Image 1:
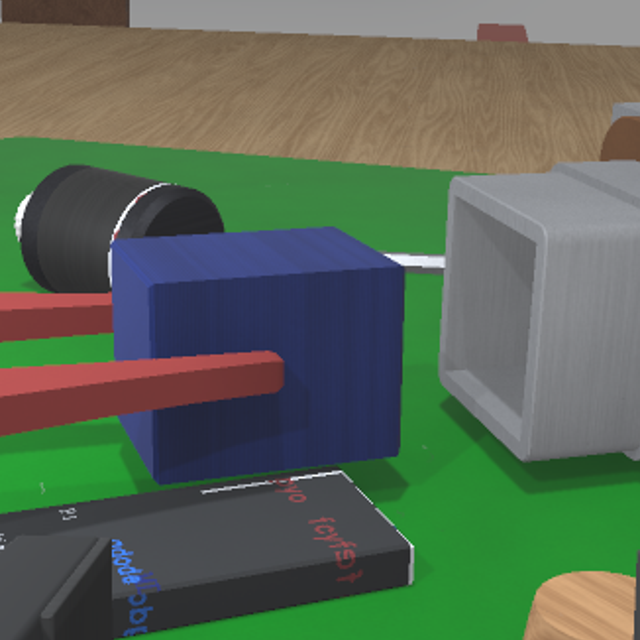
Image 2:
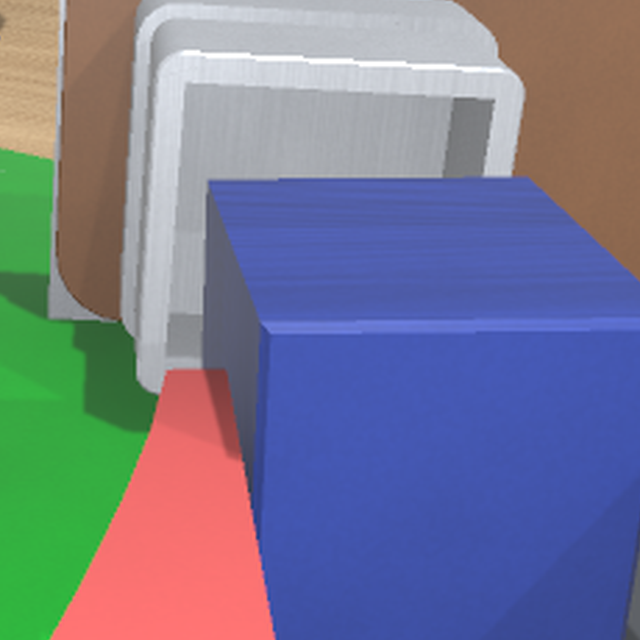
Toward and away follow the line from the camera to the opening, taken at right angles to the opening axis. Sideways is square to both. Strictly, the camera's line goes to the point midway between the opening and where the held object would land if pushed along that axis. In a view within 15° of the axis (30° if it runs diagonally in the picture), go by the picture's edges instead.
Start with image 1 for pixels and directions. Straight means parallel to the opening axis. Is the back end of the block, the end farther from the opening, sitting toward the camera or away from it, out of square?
Toward the camera
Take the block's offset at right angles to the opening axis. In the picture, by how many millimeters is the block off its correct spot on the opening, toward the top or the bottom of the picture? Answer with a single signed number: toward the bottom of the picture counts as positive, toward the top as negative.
+2.9 mm
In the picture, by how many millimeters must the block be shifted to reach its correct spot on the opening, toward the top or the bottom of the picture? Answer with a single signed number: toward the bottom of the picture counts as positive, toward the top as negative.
-2.9 mm
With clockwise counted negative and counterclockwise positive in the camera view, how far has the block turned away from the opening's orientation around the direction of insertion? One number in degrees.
+3°
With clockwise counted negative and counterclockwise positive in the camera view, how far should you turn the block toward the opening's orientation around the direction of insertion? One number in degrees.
-3°
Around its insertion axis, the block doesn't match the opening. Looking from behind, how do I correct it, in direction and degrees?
Clockwise by 3°
